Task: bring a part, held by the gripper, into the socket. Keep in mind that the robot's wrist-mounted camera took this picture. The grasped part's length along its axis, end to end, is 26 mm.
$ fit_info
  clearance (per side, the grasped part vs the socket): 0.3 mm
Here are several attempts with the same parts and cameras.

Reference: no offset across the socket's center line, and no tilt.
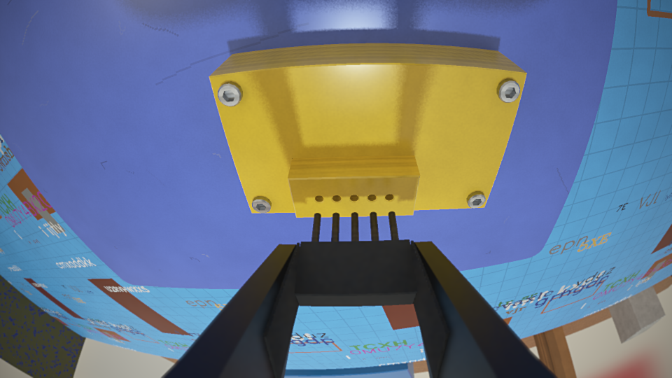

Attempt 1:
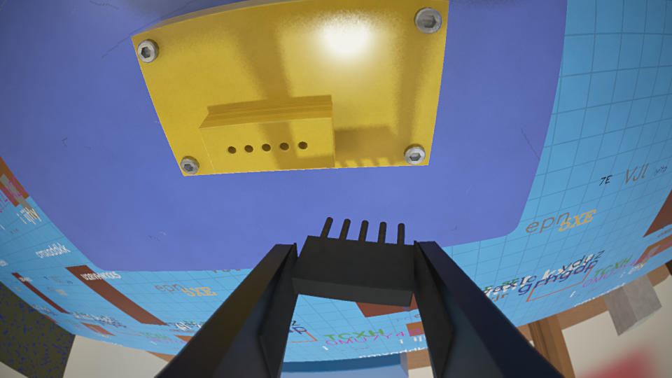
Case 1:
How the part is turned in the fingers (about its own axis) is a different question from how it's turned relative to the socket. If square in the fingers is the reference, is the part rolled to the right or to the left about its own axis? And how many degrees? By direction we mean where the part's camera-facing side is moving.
Right, 1°
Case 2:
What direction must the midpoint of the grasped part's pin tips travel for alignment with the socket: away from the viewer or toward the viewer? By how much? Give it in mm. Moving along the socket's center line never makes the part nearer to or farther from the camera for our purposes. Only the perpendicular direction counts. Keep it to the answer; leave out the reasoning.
Toward, 14.8 mm
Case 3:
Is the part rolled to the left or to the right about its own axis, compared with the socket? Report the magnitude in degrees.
0°
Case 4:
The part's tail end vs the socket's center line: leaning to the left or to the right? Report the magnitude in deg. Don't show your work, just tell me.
Left, 12°
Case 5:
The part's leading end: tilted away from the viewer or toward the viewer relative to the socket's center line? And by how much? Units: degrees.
Away, 12°

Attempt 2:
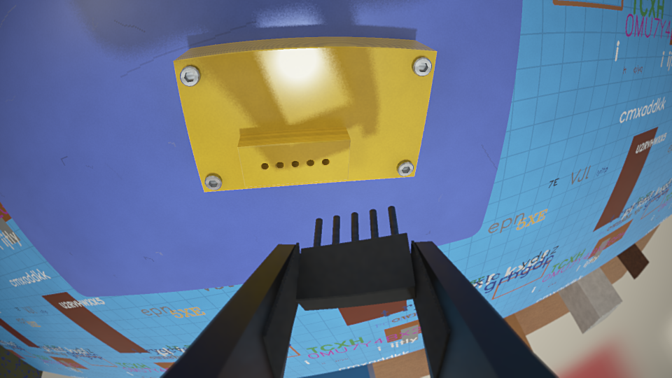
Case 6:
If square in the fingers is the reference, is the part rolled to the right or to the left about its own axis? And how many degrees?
Left, 12°
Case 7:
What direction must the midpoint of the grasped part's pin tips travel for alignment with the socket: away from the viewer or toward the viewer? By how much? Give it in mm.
Toward, 3.1 mm
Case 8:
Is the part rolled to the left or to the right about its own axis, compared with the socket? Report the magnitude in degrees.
Left, 17°
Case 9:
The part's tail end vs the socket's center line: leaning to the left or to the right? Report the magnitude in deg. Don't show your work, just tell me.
Left, 11°
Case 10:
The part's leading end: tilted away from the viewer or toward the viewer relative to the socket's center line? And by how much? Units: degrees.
Toward, 3°

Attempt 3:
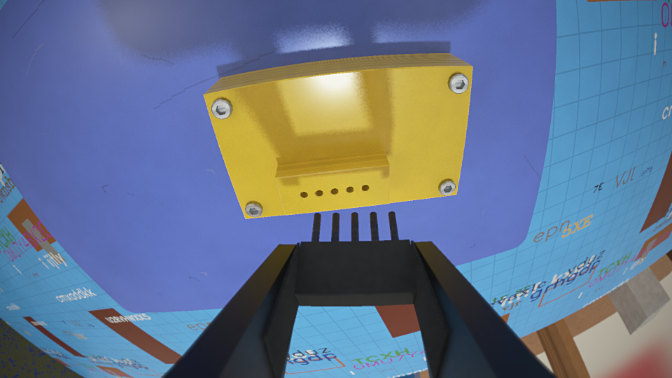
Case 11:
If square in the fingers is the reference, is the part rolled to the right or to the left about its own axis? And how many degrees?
0°
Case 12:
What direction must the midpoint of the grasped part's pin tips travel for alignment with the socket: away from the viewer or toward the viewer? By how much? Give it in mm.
Away, 4.6 mm
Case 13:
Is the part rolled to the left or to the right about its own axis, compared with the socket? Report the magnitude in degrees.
Right, 3°
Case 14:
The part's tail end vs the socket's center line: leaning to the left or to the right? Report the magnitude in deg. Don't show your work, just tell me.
Left, 5°
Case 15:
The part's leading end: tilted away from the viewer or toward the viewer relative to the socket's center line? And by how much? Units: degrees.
Toward, 5°

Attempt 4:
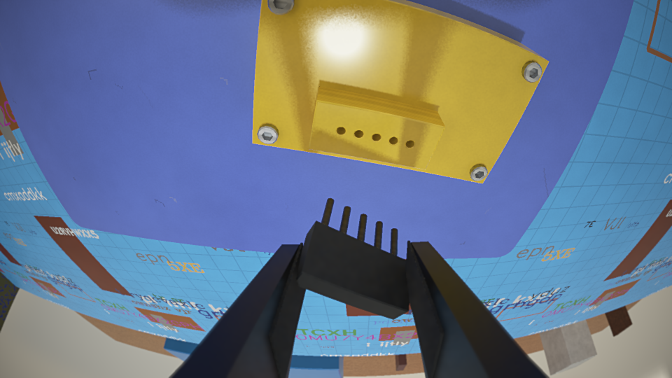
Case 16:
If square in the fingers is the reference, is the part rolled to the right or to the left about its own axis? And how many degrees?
Right, 29°
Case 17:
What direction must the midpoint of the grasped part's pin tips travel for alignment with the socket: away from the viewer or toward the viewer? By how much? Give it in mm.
Toward, 14.8 mm
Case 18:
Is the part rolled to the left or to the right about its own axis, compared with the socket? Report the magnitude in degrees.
Right, 15°
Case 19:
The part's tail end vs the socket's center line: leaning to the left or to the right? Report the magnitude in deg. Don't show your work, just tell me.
Left, 7°
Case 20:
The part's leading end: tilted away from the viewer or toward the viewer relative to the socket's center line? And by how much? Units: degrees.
Away, 3°

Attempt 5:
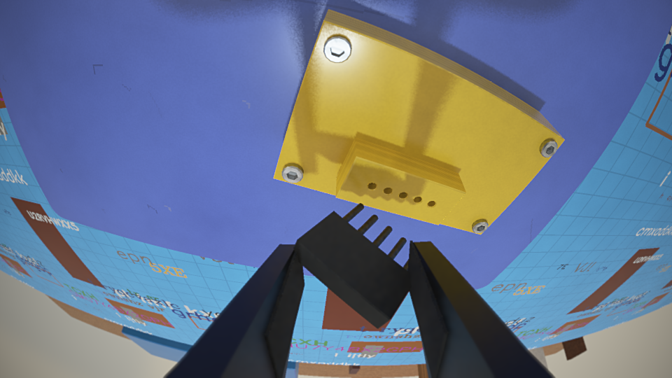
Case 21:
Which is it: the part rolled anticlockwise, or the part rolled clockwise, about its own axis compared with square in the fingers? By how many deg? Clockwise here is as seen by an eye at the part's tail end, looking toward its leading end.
Clockwise, 28°
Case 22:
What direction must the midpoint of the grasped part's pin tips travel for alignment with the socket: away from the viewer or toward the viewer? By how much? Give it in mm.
Toward, 2.0 mm
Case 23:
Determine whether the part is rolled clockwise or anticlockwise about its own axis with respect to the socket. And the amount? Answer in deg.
Clockwise, 1°
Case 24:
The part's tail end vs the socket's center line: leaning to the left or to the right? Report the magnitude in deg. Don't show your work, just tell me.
Left, 28°
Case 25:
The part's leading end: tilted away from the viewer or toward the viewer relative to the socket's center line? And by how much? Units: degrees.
Away, 22°

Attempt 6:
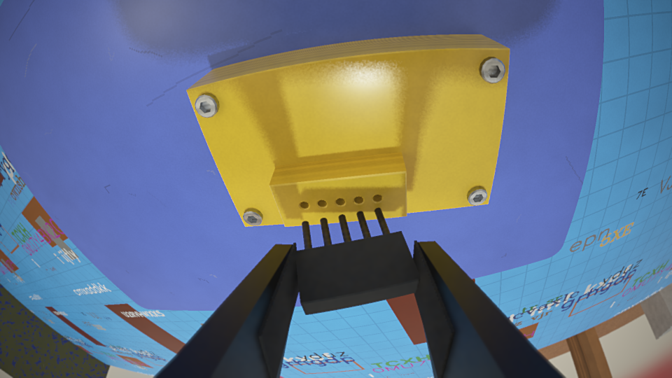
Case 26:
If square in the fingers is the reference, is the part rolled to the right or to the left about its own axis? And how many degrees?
Left, 2°
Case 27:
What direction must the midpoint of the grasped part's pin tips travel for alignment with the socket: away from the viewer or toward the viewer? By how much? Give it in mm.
Toward, 3.2 mm
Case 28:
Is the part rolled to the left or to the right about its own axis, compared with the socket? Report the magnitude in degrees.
Right, 4°
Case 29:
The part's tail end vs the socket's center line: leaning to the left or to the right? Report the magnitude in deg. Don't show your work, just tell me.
Right, 11°
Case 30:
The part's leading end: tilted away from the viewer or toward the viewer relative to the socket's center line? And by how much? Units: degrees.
Toward, 1°
